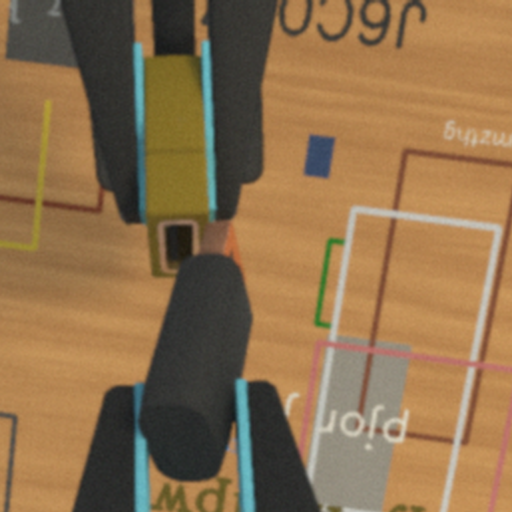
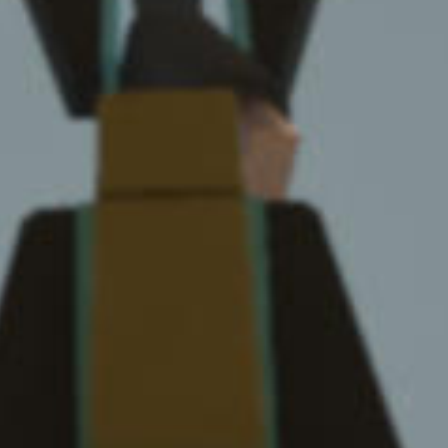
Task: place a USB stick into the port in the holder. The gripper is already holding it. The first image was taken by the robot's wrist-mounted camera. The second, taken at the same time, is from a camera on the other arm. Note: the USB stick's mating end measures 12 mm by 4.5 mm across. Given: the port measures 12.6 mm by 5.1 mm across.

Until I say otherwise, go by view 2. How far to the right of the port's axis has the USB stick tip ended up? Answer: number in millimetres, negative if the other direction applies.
7.7

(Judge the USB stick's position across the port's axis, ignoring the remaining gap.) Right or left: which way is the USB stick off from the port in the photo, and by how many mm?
Right, 7.7 mm

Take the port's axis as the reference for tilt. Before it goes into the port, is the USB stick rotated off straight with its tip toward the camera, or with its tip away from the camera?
It's rotated with its tip toward the camera.

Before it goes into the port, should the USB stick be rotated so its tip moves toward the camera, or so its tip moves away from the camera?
It should be rotated so its tip moves away from the camera.

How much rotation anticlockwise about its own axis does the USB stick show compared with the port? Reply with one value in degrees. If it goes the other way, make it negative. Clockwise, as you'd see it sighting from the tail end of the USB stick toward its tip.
14.7

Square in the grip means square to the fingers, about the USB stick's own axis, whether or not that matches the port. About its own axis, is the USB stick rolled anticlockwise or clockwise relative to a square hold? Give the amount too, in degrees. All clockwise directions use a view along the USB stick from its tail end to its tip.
Anticlockwise, 12.9°

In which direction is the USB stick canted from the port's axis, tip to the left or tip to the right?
Right

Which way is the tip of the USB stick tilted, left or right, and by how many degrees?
Right, 11.8 degrees

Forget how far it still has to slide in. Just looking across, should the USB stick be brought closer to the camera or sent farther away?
closer

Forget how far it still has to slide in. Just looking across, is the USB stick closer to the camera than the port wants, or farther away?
farther away
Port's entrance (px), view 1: [179, 247]
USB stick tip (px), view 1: [226, 251]
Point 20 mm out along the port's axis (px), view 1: [182, 343]
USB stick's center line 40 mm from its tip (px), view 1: [186, 417]
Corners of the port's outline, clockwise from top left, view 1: [163, 224], [192, 223], [193, 268], [166, 269]
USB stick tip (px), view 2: [262, 199]
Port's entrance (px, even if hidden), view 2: [169, 184]
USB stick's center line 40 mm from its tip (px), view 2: [170, 84]
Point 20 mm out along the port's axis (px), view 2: [165, 52]
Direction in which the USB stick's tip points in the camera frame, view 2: [0.20, 0.40, -0.90]
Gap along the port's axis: 6.3 mm
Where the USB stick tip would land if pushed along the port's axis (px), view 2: [267, 243]
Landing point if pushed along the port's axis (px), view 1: [224, 222]
